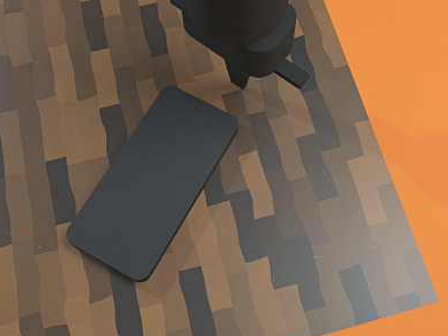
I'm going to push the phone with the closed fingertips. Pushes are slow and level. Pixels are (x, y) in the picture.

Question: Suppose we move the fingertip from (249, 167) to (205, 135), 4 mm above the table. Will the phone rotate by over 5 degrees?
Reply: Yes
